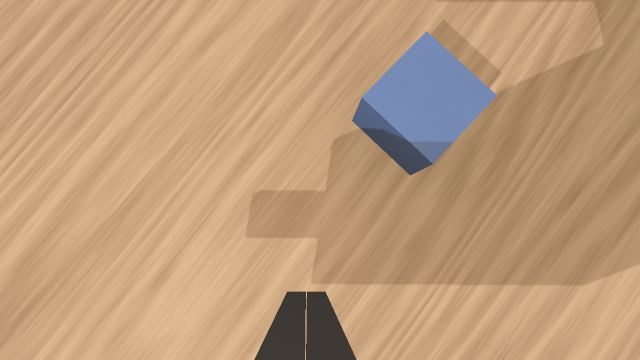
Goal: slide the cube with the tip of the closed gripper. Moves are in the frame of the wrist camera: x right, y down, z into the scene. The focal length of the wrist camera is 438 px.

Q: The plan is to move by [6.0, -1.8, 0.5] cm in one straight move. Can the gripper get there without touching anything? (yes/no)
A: yes

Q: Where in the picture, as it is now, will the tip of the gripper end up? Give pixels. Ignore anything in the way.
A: [552, 223]

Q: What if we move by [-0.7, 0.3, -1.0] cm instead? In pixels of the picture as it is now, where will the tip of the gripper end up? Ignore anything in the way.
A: [272, 331]
